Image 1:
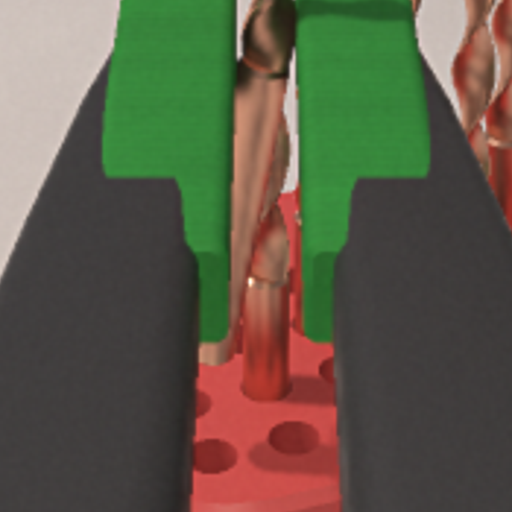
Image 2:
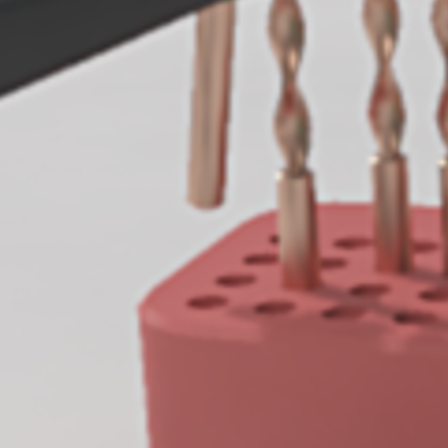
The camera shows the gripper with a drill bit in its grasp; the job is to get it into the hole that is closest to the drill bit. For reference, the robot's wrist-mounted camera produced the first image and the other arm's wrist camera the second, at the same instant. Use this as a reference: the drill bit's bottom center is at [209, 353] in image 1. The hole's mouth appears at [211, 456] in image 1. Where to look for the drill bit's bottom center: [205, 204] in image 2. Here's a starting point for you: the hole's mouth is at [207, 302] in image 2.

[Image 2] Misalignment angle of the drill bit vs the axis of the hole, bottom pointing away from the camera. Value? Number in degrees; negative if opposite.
7
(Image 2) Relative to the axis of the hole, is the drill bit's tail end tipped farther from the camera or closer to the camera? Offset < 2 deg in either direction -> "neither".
Closer
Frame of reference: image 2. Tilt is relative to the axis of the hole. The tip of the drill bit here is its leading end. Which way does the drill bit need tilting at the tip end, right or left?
Right
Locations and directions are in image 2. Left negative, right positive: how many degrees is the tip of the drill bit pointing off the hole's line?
-7°
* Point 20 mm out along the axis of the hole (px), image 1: [208, 268]
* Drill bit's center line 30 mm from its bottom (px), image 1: [266, 48]
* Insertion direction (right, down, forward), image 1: [0.00, 0.88, 0.47]
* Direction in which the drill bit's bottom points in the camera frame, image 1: [-0.16, 0.87, 0.47]
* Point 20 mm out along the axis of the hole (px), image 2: [194, 120]
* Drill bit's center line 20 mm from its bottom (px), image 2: [215, 26]
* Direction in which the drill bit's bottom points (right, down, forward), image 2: [-0.03, 0.94, 0.33]
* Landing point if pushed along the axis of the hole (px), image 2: [212, 300]
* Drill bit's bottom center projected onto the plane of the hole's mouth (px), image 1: [211, 450]
